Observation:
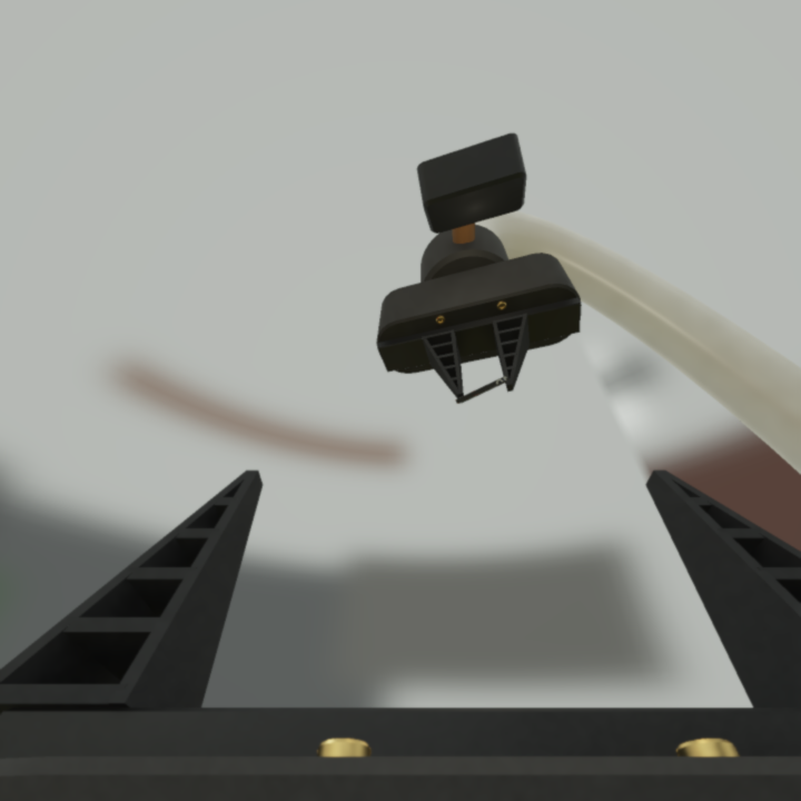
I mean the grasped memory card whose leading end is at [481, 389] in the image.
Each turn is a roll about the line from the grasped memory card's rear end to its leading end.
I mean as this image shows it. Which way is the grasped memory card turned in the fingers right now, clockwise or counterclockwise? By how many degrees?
Counterclockwise, 15°
